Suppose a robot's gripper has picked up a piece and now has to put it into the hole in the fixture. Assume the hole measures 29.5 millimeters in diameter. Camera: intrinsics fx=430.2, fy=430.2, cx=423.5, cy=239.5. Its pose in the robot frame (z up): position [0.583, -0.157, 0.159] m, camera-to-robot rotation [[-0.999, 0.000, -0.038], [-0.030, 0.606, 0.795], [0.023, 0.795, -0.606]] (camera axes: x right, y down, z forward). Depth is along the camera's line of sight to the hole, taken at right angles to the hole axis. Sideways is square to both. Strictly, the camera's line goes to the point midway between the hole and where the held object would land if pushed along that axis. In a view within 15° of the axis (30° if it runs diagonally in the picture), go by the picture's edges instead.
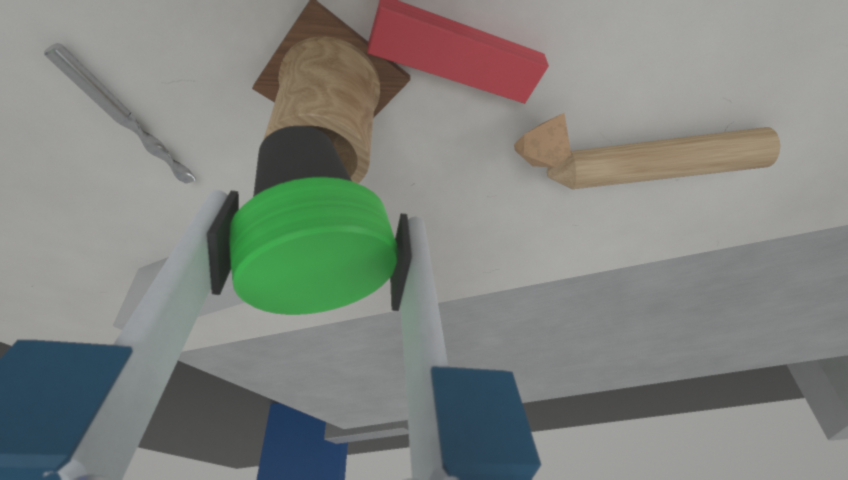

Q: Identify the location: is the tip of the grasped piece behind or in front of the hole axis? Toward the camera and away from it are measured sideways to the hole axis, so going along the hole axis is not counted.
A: in front
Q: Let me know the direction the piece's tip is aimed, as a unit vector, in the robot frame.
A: [0.27, -0.07, -0.96]
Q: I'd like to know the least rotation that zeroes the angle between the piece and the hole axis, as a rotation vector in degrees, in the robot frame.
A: [4, 16, 0]
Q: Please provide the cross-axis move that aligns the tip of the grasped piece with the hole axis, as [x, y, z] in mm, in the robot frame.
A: [0.0, 19.8, 0.0]
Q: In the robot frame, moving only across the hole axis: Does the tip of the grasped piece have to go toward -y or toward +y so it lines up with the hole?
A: +y
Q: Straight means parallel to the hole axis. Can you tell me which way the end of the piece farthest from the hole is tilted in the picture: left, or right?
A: Right
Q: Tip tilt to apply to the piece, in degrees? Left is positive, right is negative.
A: -16°
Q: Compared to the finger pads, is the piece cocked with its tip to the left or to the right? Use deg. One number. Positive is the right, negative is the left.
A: -16
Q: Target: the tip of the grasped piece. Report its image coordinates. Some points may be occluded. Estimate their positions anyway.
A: (297, 154)
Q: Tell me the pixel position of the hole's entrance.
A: (316, 158)
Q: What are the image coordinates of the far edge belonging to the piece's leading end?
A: (292, 179)
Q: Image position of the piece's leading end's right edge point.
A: (333, 156)
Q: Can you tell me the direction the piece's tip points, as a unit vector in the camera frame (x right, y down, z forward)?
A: [-0.29, -0.81, 0.51]
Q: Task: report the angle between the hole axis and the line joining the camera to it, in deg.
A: 43 degrees
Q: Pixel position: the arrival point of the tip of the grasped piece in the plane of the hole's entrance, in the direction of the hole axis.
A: (306, 112)
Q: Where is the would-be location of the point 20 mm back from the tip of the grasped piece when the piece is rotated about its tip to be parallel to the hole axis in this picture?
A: (285, 203)
